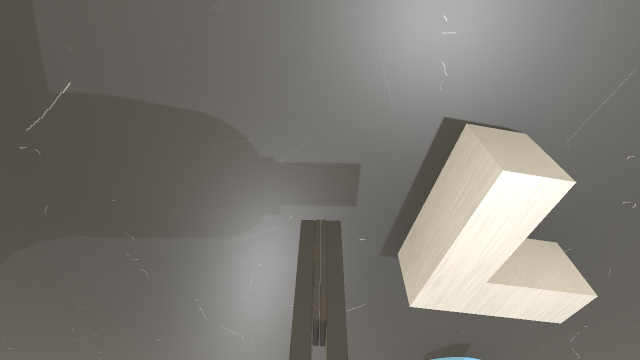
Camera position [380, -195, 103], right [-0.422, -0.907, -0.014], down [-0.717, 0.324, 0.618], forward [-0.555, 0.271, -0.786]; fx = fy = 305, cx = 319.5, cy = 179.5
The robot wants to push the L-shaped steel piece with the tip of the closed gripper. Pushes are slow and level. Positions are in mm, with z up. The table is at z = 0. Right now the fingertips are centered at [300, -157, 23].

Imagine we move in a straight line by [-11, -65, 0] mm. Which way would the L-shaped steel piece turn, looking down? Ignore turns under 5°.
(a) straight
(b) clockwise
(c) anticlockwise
b

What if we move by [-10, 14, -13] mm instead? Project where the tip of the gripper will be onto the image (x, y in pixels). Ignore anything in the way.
[303, 233]

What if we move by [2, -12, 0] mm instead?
[349, 221]

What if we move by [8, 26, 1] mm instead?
[252, 240]

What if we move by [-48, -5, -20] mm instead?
[369, 259]

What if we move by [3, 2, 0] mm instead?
[313, 230]
